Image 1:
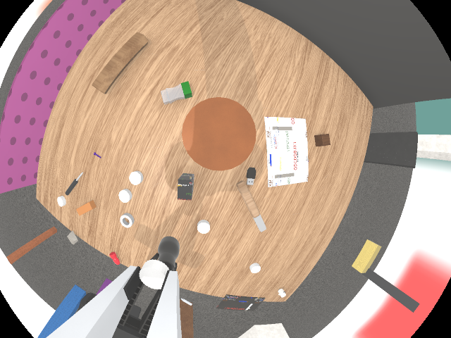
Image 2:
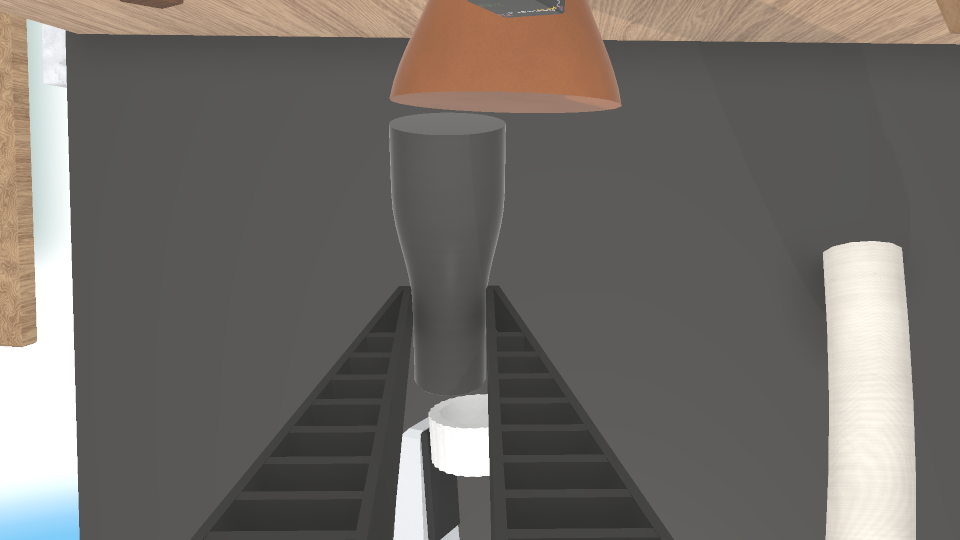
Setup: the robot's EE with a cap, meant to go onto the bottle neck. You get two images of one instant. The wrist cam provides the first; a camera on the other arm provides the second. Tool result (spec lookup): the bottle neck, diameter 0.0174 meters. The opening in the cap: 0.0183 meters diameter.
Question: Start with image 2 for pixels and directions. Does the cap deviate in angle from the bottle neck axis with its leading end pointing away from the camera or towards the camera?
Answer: away
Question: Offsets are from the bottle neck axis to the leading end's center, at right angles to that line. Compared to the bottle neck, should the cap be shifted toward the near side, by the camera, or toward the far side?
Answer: Toward the far side, 2.0 mm.
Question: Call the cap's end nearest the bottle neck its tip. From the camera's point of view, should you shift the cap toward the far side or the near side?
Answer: The far side
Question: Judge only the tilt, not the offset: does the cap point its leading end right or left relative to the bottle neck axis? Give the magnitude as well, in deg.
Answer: 3 degrees left
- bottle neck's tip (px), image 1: (165, 268)
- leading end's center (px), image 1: (156, 270)
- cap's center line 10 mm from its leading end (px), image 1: (153, 277)
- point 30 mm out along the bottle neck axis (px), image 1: (162, 286)
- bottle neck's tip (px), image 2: (450, 378)
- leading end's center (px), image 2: (476, 410)
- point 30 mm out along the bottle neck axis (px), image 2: (451, 481)
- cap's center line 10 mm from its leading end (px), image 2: (479, 448)
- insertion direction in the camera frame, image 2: [0.00, -0.93, -0.36]
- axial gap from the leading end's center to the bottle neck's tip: 7.7 mm
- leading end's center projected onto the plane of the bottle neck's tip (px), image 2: (476, 382)
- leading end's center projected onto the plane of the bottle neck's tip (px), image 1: (157, 266)
